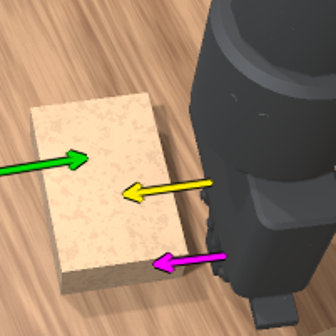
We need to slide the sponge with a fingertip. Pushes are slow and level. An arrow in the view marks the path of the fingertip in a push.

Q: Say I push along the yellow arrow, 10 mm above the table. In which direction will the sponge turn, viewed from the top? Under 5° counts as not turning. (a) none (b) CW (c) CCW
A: a
